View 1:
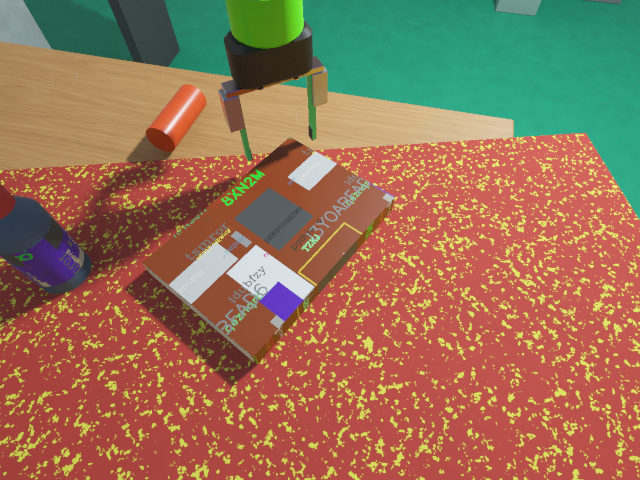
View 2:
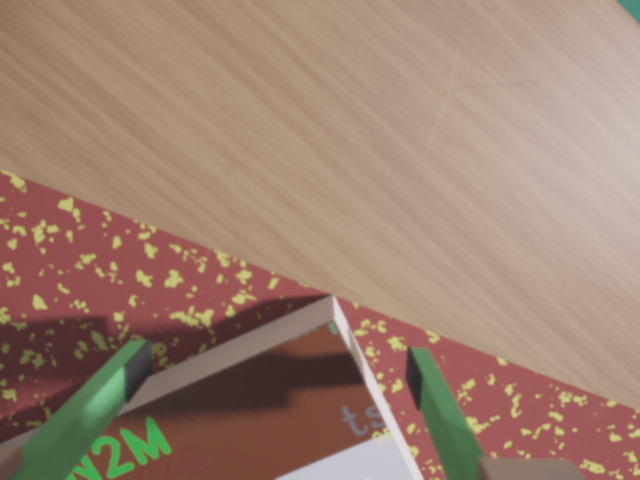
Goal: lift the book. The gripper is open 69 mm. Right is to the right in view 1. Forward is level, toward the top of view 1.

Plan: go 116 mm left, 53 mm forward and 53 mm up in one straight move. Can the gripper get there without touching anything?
Yes.
